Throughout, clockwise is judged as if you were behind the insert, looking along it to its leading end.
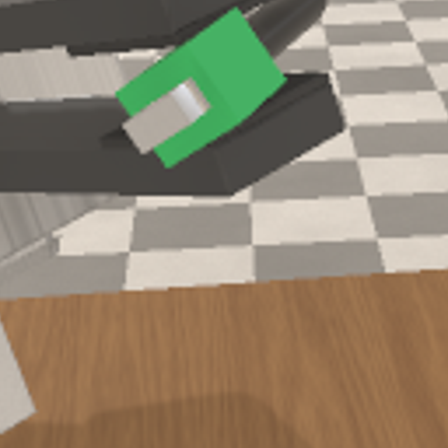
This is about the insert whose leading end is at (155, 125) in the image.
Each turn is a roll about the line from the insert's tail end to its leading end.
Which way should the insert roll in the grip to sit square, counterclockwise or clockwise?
counterclockwise

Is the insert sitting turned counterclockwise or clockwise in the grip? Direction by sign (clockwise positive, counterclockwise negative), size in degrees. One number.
18
